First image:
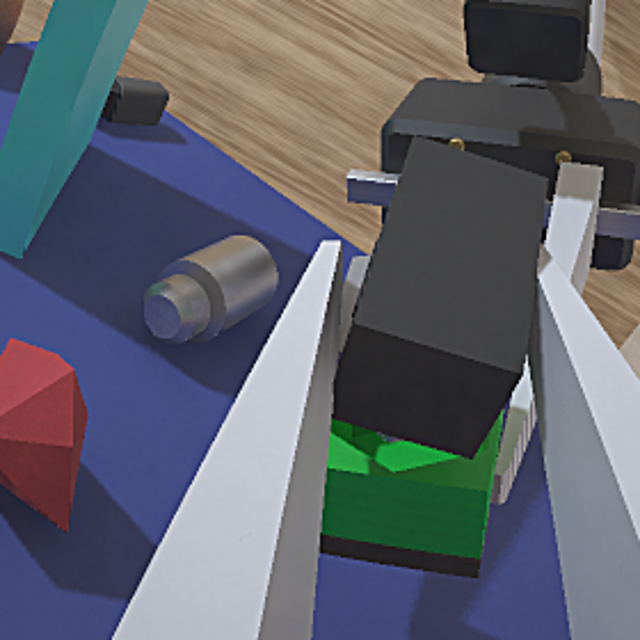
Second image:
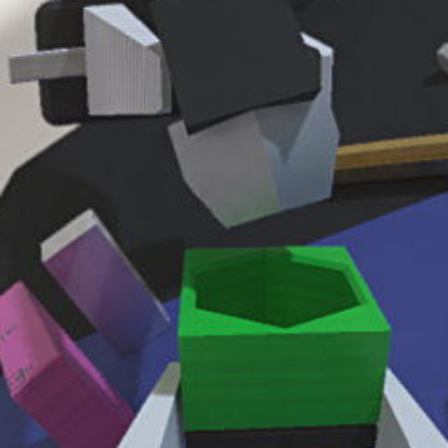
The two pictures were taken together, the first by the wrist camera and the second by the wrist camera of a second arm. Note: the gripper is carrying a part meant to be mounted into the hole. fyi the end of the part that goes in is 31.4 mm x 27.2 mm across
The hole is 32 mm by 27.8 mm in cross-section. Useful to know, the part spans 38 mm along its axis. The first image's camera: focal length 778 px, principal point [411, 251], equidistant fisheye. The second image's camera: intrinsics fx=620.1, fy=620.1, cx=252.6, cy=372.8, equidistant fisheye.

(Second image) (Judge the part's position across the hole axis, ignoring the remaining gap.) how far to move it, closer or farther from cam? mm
closer, 7.6 mm

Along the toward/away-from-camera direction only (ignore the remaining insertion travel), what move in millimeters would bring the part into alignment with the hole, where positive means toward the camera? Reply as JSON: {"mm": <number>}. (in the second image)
{"mm": 7.6}

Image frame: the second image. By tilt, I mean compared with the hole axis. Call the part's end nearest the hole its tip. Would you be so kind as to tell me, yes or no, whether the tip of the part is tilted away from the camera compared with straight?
No

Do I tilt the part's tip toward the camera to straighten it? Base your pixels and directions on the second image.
No.

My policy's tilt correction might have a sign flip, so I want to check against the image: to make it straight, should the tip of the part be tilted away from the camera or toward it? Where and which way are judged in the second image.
The tip should be tilted away from the camera.

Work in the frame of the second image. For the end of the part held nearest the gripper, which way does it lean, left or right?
left

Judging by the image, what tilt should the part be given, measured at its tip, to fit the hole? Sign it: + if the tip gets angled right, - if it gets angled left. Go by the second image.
-18°
